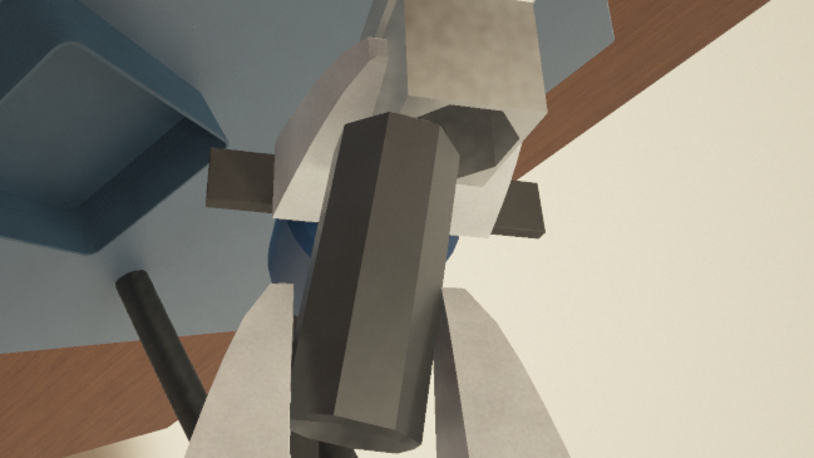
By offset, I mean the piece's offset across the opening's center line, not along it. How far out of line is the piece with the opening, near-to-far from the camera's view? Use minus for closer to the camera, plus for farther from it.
-14.8 mm
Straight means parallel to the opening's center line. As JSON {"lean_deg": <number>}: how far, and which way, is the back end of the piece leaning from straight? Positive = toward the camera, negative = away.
{"lean_deg": 3.3}
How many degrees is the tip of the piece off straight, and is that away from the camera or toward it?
3.3°, away from the camera
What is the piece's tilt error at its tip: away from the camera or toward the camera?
The tip is off by 3.3° away from the camera.
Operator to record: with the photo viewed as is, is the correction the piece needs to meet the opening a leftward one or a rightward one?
Rightward
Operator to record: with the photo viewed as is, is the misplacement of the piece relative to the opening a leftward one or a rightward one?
Leftward
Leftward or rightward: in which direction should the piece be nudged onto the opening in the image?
Rightward
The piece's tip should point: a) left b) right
a
